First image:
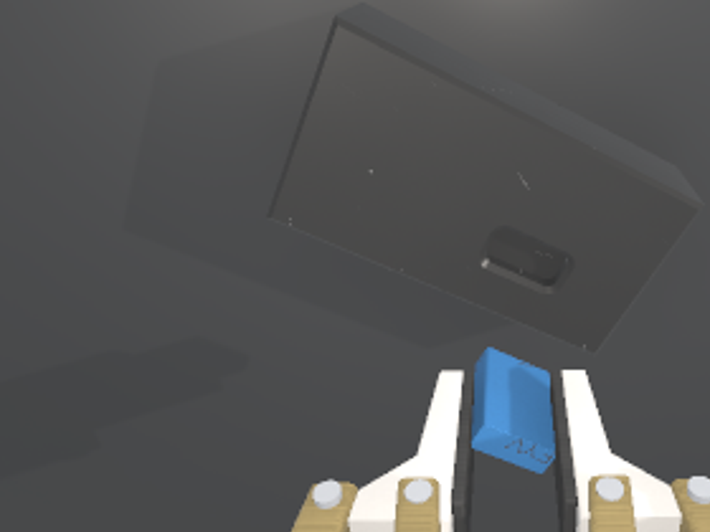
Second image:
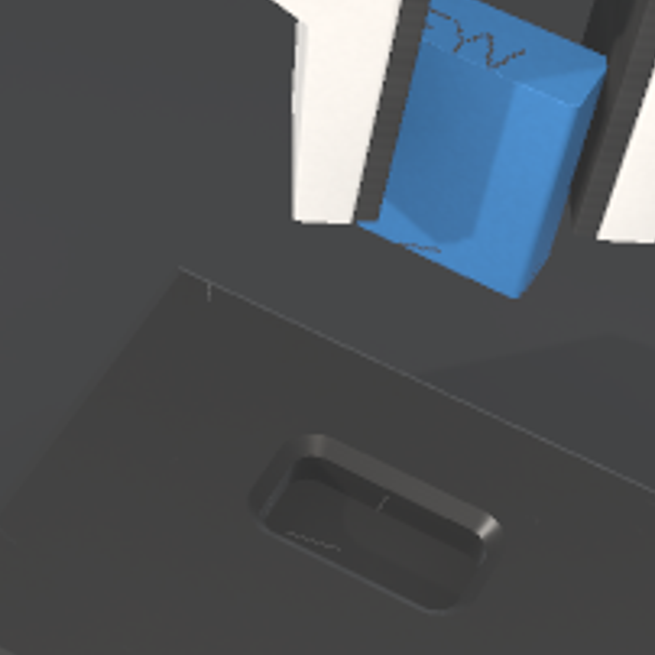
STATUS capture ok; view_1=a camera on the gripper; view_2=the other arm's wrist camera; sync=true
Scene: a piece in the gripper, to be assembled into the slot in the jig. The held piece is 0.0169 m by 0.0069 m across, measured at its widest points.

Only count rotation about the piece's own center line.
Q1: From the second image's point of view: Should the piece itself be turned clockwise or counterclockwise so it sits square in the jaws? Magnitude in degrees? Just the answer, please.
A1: 29.0° counterclockwise

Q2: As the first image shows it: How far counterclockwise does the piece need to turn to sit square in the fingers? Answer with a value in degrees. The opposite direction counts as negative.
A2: +29.0

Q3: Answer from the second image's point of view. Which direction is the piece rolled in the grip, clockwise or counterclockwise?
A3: Clockwise
